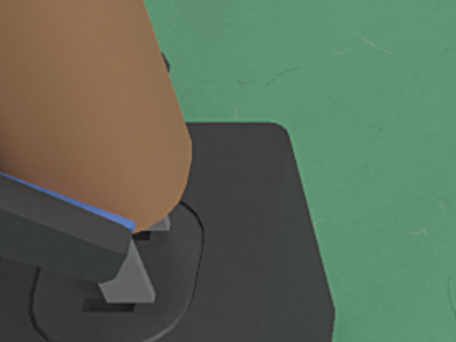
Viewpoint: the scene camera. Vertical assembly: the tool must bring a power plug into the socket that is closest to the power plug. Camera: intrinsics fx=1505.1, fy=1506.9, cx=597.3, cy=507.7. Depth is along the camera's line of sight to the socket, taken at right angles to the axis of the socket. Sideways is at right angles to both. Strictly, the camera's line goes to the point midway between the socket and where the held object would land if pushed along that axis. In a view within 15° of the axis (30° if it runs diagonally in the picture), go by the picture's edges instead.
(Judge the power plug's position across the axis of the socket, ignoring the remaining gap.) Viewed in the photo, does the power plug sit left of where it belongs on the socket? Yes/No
No
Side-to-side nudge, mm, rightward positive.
-3.1 mm
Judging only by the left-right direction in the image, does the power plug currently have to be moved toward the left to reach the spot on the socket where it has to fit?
Yes
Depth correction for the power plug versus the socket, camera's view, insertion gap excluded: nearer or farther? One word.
farther
